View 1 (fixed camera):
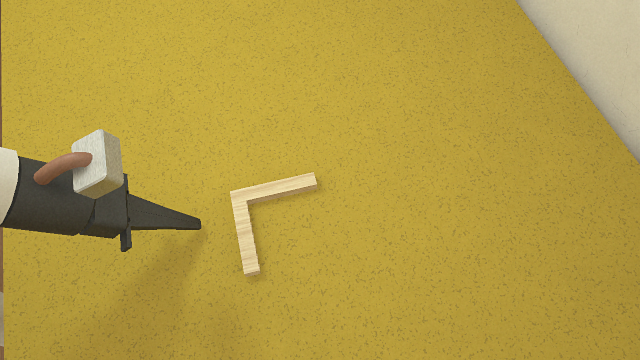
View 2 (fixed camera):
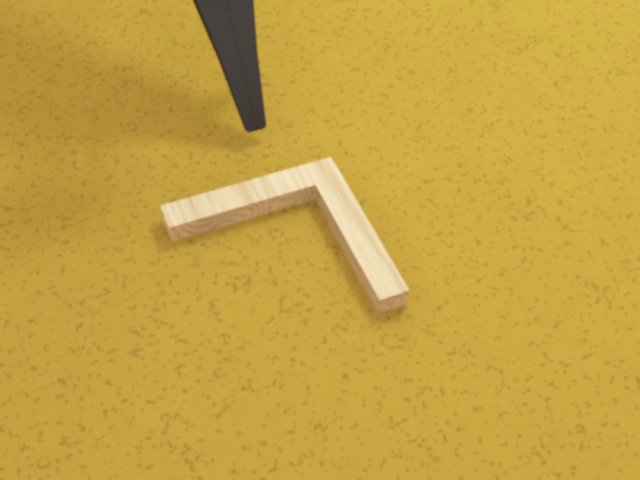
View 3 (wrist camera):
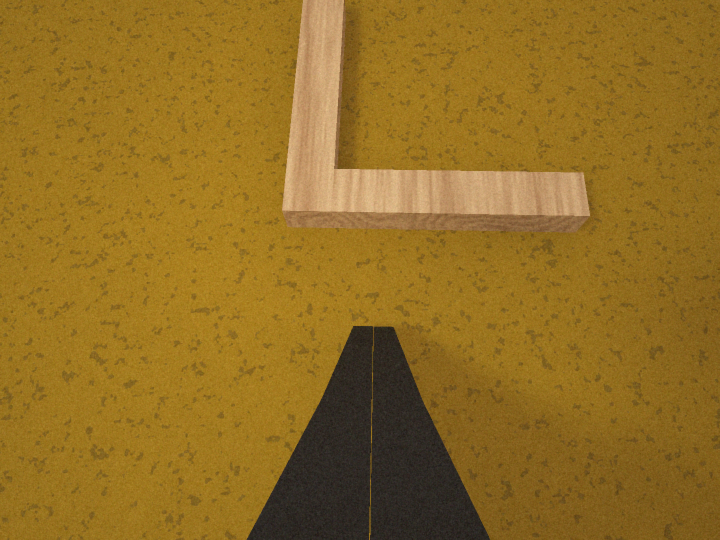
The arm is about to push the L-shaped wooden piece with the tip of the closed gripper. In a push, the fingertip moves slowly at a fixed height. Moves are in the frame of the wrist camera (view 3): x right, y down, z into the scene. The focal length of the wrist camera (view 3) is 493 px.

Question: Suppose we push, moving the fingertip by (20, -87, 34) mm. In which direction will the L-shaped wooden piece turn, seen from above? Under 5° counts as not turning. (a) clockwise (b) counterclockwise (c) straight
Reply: b

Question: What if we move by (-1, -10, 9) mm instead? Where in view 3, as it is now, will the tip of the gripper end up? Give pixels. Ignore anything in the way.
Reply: (369, 300)
